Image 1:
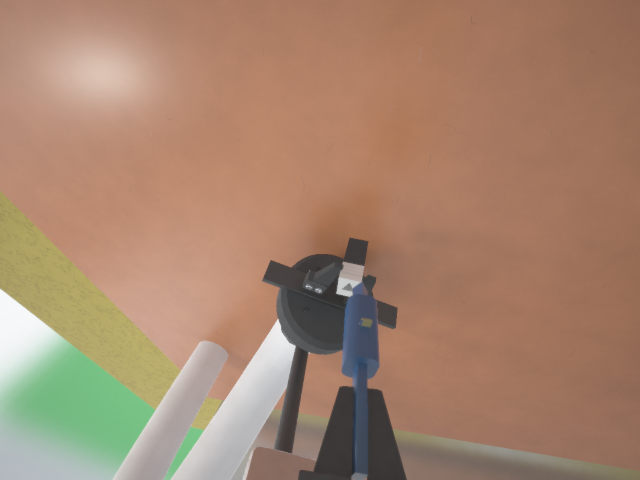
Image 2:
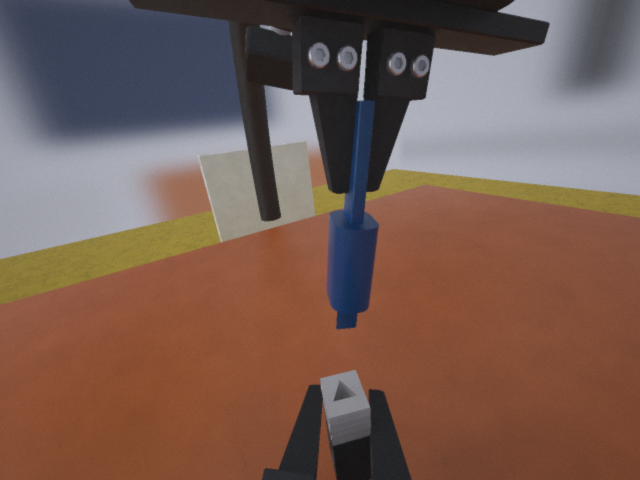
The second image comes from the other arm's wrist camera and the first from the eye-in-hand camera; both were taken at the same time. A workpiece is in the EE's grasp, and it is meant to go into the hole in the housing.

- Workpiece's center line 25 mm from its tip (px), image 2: (348, 275)
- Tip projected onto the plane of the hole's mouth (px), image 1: (363, 269)
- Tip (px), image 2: (344, 325)
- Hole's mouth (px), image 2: (343, 392)
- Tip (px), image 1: (360, 286)
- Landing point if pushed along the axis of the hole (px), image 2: (346, 349)
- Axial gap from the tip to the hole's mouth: 14.2 mm
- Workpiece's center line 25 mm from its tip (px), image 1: (360, 322)
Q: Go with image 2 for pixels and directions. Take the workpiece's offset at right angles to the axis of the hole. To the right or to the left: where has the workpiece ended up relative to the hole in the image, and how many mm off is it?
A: To the right, 2.9 mm
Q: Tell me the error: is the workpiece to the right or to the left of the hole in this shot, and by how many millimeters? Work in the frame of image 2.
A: To the right, 2.9 millimeters
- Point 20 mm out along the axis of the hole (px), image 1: (343, 311)
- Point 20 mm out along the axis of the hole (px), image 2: (339, 353)
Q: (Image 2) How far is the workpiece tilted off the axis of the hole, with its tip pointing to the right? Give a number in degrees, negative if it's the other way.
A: -7
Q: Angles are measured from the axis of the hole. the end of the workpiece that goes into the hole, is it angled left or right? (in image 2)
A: left
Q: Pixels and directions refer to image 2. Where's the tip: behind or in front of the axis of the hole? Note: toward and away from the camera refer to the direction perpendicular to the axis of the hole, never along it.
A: Behind
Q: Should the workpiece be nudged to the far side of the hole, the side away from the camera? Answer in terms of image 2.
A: No
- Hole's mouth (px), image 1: (348, 288)
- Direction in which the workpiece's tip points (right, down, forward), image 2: [-0.02, 0.91, 0.40]
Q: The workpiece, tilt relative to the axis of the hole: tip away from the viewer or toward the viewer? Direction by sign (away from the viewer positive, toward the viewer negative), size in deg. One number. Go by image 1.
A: -2
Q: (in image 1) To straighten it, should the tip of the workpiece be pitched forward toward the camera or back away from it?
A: The tip should be pitched back away from the camera.
